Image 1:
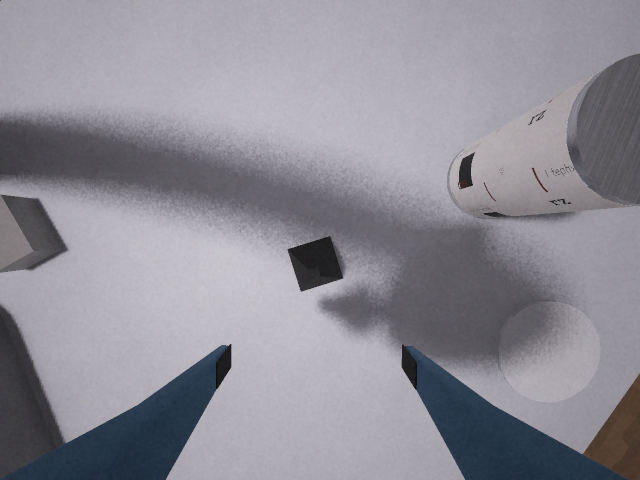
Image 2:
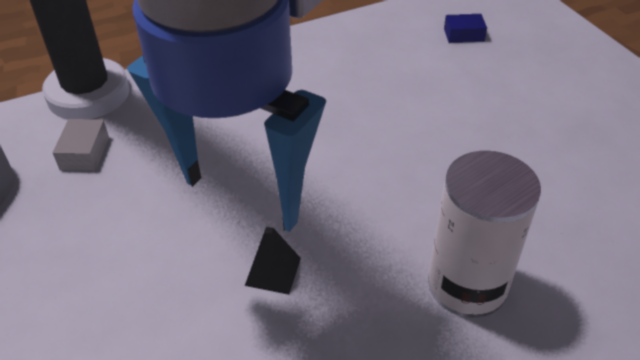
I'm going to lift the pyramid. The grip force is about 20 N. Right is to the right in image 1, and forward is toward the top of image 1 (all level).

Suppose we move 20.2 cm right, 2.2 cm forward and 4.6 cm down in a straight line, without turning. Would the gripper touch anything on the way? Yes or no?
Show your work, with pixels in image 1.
Path of the gripper's tip: [316, 355] to [637, 288]
Height above the table: 11.5 cm to 7.0 cm
Nothing is in the way.
Answer: No
